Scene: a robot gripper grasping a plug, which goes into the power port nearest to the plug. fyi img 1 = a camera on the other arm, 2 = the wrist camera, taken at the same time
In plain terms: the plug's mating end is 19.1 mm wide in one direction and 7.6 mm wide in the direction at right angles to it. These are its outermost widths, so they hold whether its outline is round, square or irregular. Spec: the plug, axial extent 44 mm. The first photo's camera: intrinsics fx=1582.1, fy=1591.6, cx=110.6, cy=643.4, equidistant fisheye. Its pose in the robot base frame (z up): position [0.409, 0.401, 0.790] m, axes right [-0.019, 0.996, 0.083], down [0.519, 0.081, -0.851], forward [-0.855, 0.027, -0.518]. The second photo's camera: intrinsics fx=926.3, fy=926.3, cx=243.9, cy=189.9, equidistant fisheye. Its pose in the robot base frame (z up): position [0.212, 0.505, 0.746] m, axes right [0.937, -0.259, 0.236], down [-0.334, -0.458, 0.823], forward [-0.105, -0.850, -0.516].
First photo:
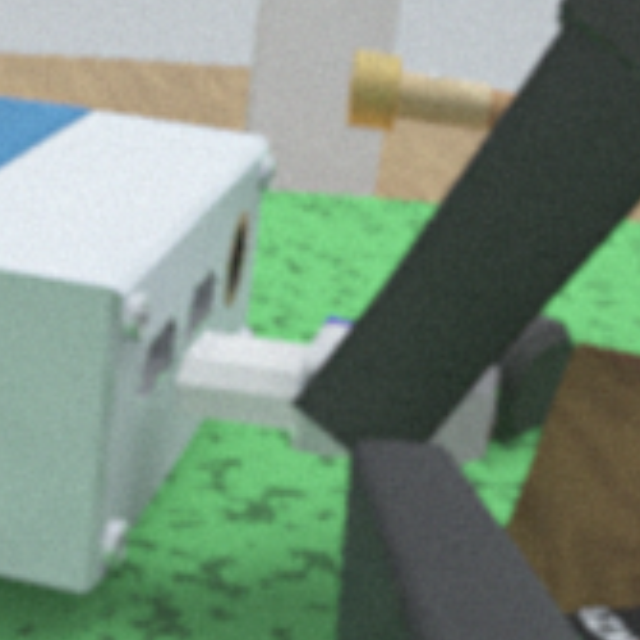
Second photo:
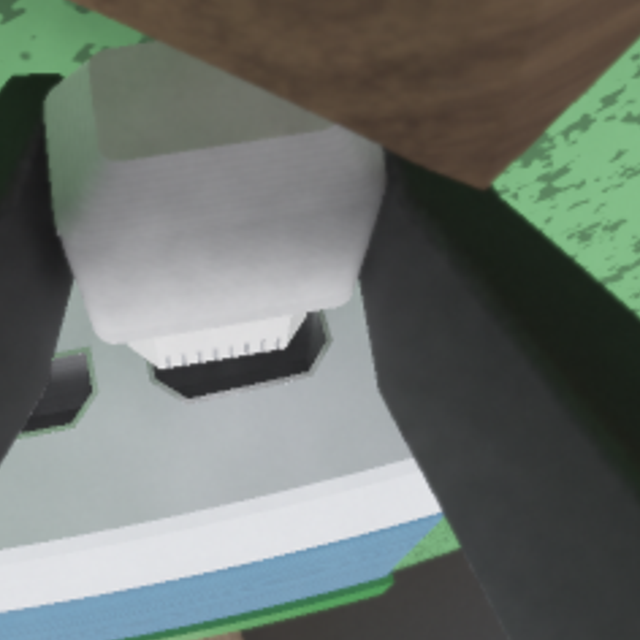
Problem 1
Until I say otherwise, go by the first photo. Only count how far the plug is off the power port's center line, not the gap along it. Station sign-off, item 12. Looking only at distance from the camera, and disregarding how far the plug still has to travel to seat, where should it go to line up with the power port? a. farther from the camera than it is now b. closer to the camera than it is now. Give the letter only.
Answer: b

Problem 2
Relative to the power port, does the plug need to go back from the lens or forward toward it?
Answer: Forward toward the lens, 2.6 mm.

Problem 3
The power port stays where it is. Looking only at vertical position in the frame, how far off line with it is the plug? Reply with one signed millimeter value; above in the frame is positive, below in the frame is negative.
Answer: -0.9 mm

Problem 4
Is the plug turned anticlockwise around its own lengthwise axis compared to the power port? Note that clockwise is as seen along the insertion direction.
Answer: No

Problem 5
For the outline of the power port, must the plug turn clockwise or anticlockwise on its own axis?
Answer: Anticlockwise

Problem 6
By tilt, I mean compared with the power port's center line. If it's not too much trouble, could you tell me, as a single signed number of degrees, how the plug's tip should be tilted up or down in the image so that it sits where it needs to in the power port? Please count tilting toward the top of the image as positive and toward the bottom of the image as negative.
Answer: +3°

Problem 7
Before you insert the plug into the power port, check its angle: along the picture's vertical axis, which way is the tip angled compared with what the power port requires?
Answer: Down

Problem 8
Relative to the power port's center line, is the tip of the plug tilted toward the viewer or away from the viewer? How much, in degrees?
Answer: Away, 1 deg
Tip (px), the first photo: [192, 368]
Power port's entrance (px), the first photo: [159, 356]
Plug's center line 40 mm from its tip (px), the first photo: [465, 408]
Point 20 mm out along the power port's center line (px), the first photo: [294, 382]
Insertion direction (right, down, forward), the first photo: [-0.96, -0.22, 0.20]
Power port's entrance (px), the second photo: [240, 353]
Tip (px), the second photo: [216, 326]
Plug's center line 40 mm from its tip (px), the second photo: [211, 119]
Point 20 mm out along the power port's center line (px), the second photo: [239, 271]
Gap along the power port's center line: 4.7 mm
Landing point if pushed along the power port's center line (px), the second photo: [218, 343]
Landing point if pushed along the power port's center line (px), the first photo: [161, 362]

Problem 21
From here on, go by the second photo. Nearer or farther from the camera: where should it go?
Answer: nearer

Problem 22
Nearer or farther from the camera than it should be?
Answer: farther
